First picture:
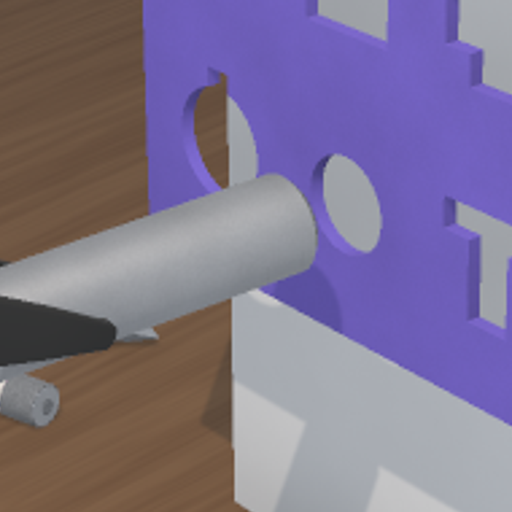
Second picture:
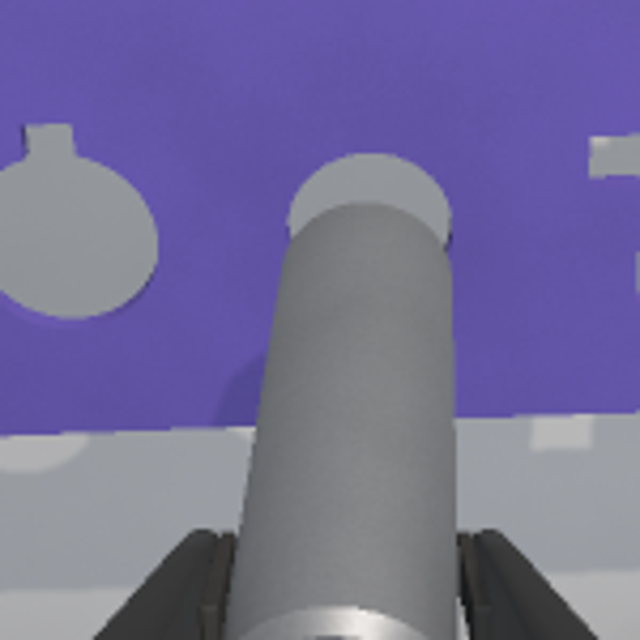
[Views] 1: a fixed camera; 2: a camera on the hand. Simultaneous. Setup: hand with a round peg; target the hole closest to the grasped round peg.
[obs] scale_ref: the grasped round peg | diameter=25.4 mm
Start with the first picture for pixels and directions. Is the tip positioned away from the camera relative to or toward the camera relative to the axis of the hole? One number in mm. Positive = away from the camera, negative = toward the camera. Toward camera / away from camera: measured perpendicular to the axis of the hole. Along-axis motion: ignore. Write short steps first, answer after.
The first picture: tip at x=291, y=220, hole at x=345, y=205
The second picture: tip at x=366, y=272, hole at x=370, y=229
Let g be the gap along the axis, d the offset away from the first picture's camera, and s the offset downward in the first picture
s ≈ -0.9 mm
In the first picture it looks 13.3 mm out along the axis: 0.81 g + 0.59 d = 13.3
In the second picture it looks -0.7 mm across the axis (right is positive): -0.85 d + 0.52 s = -0.7
Solving: g = 16.2 mm, d = 0.3 mm
Answer: 0.3

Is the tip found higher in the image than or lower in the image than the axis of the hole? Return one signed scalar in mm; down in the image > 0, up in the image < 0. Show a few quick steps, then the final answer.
Tip at x=291, y=220, hole at x=345, y=205
Gap along the axis ≈ 16.2 mm
Pushed straight in, it lands at x=343, y=202
Its miss has a component of 3.5 px up in the image
Scale that way ≈ 4.07 px/mm
Offset = 3.5 / 4.07 = 0.9 mm
Answer: -0.9

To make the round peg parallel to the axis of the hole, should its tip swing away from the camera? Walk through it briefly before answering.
Tip at x=291, y=220
50 mm back along its center line: x=118, y=282
If it were straight, that would be at x=124, y=279
The difference has a component of 6.4 px away from the camera
At about 2.2 px/mm, that's 6.4 / 2.2 = 2.9 mm
Its rear end leans asin(2.9 / 50) = 3° that way, so its tip points toward the camera
Answer: Yes

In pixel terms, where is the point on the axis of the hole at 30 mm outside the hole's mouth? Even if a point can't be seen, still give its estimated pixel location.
x=247, y=239

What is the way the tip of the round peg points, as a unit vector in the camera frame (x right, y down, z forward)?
[0.89, -0.30, 0.34]

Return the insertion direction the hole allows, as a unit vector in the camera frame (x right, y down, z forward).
[0.87, -0.28, 0.39]

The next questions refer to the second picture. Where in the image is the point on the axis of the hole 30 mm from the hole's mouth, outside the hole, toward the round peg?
x=373, y=319

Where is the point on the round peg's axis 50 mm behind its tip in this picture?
x=353, y=469

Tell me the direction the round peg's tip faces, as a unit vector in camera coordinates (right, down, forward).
[0.04, -0.59, 0.81]

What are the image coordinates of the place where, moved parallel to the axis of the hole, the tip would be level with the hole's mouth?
x=365, y=226

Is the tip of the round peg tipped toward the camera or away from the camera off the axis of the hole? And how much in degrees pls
Toward, 2°

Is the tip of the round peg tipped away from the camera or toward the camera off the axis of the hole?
Toward
